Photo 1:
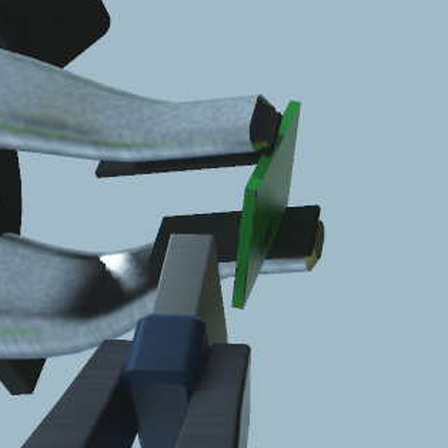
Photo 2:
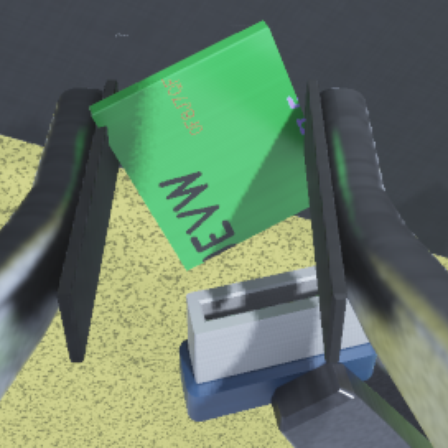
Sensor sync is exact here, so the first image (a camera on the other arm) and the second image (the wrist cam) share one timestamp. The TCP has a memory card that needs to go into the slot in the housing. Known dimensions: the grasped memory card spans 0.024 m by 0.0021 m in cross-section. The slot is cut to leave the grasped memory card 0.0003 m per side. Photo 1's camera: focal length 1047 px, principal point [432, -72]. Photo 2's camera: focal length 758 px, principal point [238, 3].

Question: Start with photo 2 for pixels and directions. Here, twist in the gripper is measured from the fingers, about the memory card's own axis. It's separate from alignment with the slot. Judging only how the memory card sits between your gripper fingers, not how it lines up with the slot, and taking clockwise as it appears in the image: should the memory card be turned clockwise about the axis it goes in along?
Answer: Yes
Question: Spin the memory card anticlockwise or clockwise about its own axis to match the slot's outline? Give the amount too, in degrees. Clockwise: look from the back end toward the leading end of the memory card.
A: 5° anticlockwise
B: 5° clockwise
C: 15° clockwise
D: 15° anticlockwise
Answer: B
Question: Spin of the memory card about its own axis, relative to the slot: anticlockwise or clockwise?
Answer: Anticlockwise
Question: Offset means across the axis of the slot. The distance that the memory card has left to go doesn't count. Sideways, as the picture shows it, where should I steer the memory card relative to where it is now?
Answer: Further right
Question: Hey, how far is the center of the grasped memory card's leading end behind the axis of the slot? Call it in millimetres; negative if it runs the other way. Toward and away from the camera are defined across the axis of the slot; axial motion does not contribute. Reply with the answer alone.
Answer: 4.0
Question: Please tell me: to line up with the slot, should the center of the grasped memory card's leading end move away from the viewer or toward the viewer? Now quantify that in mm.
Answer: 4.0 mm toward
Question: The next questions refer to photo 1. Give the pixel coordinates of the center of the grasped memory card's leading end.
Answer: [243, 250]
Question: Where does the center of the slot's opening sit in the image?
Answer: [200, 290]
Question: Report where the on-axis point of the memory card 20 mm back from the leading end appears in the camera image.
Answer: [273, 187]
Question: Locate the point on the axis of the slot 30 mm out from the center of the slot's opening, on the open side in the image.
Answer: [231, 145]
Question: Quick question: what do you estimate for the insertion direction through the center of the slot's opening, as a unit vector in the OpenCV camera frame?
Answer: [-0.01, 0.60, -0.80]
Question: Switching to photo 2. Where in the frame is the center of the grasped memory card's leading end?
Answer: [259, 227]
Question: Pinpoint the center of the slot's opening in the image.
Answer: [284, 292]
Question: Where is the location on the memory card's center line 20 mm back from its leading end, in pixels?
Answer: [212, 133]
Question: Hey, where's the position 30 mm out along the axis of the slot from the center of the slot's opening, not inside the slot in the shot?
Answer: [297, 154]
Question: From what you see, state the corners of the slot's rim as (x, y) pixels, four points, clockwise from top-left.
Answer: [201, 302], [358, 268], [365, 283], [205, 319]
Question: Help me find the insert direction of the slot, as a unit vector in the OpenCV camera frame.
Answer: [-0.02, 0.80, 0.60]
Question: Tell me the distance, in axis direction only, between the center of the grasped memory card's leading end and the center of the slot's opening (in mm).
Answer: 9.6
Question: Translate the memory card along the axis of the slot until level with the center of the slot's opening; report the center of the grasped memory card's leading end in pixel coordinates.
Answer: [257, 266]
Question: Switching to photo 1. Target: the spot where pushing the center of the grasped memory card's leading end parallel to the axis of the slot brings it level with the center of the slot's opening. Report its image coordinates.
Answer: [234, 301]
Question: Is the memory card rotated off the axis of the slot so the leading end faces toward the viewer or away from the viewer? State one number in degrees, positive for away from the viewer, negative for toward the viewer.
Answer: -17
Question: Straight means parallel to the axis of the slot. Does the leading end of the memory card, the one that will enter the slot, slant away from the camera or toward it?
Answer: toward
